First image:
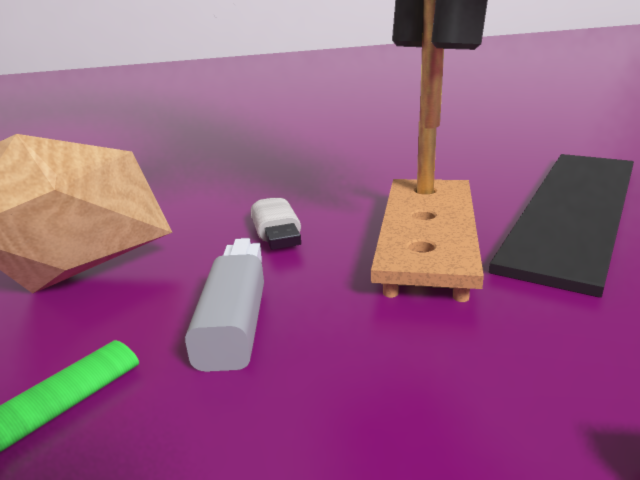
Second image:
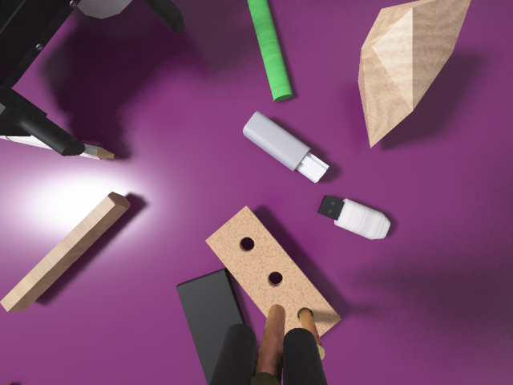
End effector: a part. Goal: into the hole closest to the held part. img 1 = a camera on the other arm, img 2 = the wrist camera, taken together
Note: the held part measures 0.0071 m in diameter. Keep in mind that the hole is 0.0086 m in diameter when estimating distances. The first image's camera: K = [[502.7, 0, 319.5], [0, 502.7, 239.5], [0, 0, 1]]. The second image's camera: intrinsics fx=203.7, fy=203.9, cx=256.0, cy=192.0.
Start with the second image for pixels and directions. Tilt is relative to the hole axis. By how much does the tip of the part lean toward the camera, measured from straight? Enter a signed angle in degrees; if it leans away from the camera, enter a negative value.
-6°
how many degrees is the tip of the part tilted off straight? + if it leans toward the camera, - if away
-6°
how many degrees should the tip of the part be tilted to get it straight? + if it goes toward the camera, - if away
+6°
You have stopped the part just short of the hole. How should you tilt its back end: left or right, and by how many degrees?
Right, 5°
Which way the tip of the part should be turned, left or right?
It should be turned to the left.
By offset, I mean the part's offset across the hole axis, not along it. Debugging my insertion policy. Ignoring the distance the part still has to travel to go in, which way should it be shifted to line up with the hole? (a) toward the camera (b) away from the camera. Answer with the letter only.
a
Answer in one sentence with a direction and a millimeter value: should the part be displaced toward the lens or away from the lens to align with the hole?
It should be displaced 1.5 mm toward the lens.
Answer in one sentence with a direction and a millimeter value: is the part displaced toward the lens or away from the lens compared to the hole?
It is displaced 1.5 mm away from the lens.
